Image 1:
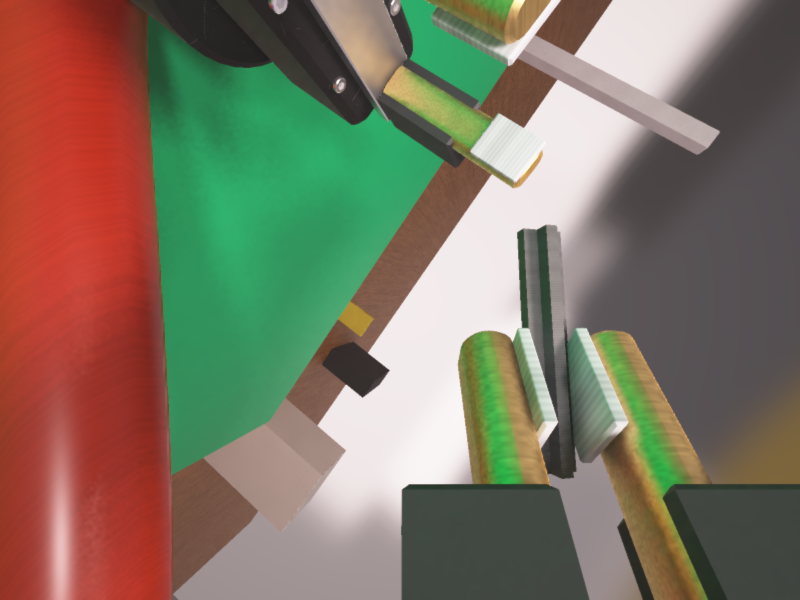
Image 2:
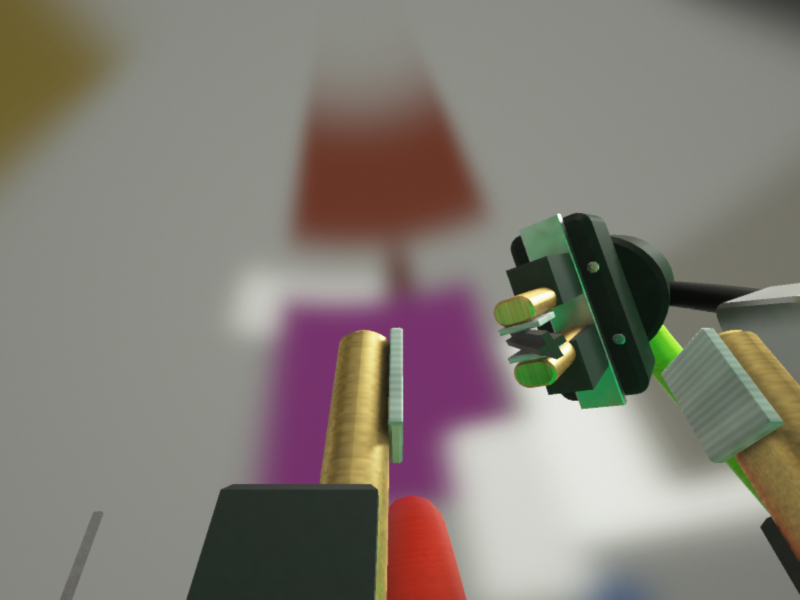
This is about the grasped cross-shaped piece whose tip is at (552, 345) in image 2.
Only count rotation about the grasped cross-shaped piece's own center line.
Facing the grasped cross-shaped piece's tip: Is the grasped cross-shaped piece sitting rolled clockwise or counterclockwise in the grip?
counterclockwise

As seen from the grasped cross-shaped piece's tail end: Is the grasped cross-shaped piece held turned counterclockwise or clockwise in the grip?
clockwise

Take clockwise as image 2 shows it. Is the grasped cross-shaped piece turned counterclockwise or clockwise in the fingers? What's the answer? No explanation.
counterclockwise

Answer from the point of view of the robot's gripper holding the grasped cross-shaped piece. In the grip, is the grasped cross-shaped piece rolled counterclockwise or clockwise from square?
clockwise
